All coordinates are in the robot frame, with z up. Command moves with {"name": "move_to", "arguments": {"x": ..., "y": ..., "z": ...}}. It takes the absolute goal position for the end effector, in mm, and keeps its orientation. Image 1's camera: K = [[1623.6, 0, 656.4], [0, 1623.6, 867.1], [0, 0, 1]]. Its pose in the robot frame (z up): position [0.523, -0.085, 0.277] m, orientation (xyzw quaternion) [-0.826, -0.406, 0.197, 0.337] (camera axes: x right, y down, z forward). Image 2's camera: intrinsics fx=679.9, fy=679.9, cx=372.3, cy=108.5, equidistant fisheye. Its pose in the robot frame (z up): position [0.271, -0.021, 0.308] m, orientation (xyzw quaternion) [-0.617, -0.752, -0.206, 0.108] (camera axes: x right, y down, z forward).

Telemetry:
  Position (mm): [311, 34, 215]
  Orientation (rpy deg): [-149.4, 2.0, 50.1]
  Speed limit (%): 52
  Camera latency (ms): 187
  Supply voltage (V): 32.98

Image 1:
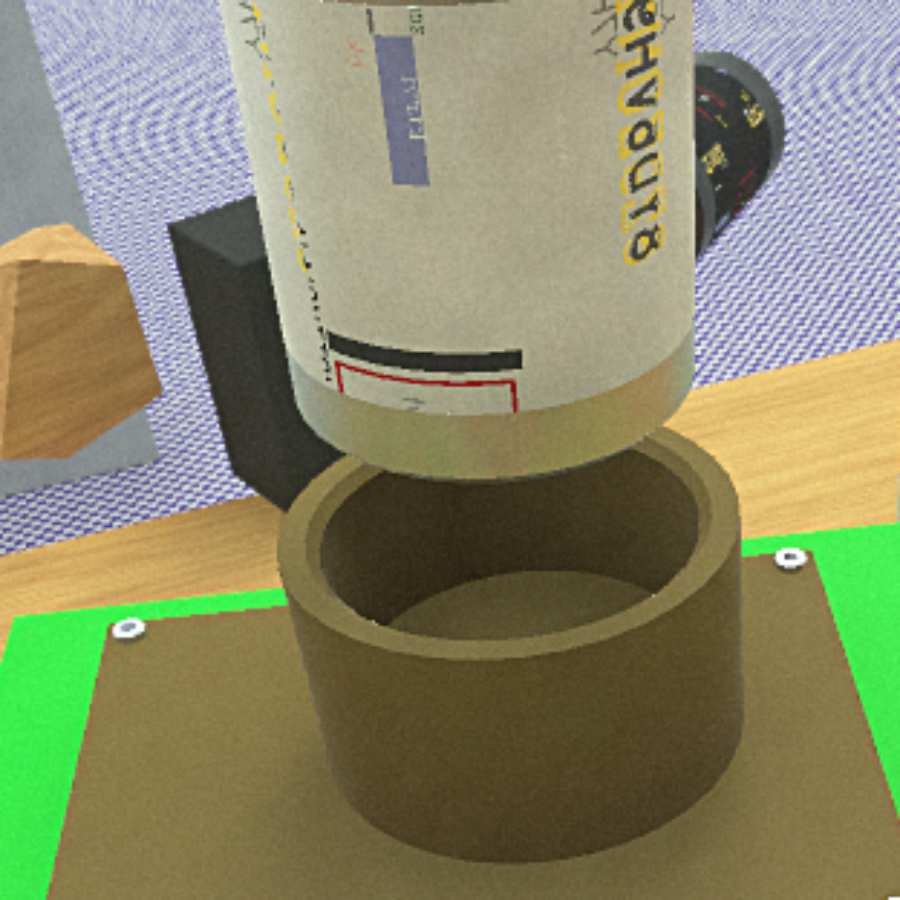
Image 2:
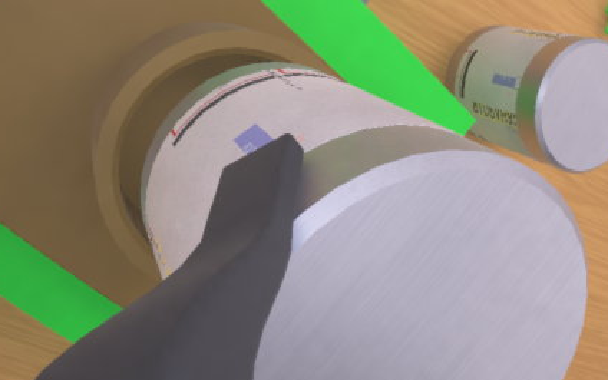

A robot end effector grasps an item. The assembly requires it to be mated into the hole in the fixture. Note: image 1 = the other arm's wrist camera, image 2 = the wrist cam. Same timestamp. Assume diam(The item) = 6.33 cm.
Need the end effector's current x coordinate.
311 mm
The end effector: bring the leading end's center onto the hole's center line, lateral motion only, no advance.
{"name": "move_to", "arguments": {"x": 313, "y": 32, "z": 215}}
